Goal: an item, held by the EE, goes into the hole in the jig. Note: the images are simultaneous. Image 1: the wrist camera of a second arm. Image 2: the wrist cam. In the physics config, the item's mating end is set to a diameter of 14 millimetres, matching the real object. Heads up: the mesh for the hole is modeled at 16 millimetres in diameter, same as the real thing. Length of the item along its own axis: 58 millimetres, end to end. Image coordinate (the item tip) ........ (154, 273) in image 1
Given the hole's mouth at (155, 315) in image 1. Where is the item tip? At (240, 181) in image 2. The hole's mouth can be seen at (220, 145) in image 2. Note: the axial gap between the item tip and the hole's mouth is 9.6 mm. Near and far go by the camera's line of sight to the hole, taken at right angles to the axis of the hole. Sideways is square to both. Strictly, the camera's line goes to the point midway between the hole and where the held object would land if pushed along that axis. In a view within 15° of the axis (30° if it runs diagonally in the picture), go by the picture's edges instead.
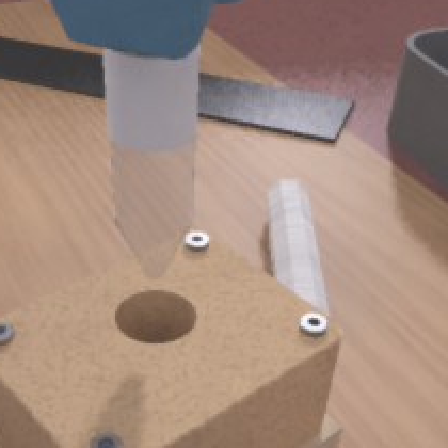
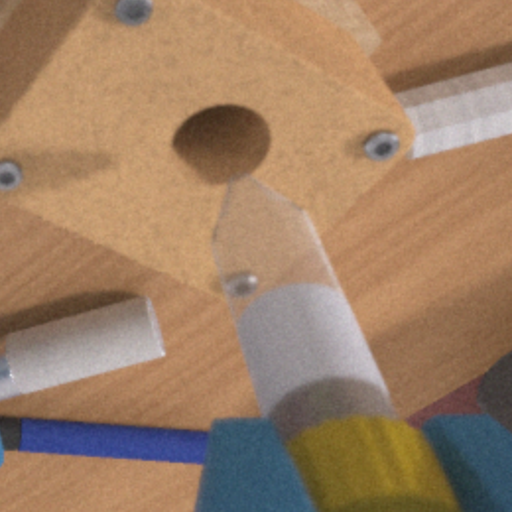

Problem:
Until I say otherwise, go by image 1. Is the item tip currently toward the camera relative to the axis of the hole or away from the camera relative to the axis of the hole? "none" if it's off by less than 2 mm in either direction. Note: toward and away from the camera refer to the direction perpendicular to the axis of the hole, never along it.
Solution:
none
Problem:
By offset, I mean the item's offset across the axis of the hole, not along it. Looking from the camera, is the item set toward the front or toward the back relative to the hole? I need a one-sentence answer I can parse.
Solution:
It is set toward the back.
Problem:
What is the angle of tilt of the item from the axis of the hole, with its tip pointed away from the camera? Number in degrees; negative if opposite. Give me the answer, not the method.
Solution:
0.2
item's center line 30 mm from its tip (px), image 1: (152, 121)
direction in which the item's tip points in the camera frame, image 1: [-0.02, 0.71, 0.70]
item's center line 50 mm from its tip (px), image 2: (351, 476)
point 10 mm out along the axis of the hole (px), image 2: (235, 185)
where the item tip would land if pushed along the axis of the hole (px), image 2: (225, 143)
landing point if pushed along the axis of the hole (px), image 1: (155, 313)
